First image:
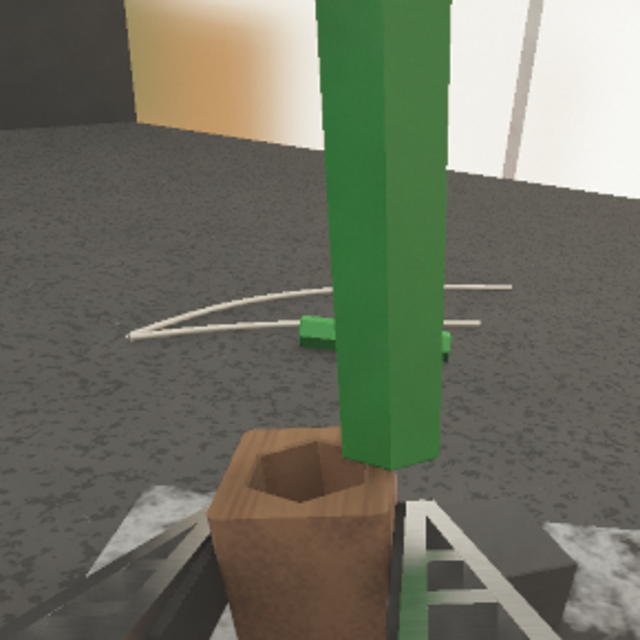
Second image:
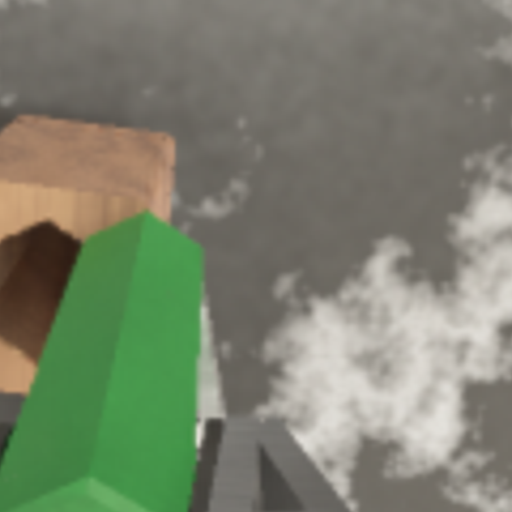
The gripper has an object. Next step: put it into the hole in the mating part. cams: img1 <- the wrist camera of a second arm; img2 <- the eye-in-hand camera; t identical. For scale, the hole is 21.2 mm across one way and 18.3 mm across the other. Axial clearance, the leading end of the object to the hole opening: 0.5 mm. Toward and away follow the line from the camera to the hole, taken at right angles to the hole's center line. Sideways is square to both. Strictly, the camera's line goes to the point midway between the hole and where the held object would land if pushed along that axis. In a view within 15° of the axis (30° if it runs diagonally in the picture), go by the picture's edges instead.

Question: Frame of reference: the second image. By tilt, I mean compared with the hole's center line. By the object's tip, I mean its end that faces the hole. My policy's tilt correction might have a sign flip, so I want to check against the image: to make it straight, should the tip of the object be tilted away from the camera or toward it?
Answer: The tip should be tilted toward the camera.

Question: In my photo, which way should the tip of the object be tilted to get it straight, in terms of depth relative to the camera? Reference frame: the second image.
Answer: Toward the camera

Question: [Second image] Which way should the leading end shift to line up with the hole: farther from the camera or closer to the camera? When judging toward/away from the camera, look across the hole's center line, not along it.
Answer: Farther

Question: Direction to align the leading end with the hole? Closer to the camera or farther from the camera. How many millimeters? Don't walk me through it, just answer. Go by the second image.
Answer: 9 mm farther

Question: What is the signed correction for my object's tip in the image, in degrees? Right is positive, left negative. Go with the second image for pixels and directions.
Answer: 2.0°

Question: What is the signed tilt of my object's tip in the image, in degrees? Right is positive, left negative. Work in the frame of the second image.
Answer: -2.0°

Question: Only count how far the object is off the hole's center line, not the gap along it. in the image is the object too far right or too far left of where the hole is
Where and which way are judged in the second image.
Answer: too far right

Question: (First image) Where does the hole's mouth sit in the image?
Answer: (309, 467)

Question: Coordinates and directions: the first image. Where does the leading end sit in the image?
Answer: (391, 448)

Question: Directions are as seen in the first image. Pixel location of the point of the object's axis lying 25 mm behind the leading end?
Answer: (389, 297)

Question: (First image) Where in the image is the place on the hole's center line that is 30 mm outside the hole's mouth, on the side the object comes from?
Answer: (282, 277)

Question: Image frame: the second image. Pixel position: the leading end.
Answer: (143, 273)

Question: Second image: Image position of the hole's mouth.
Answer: (44, 295)

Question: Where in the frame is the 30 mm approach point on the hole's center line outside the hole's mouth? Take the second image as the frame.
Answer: (3, 370)

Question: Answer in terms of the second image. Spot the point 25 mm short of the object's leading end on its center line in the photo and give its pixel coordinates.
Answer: (132, 330)

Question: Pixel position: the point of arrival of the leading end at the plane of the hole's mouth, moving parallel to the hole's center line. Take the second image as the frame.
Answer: (143, 272)

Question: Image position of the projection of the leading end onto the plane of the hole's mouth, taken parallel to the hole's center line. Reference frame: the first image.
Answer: (391, 451)

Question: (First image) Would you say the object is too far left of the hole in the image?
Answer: No

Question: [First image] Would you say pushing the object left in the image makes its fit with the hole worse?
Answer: No
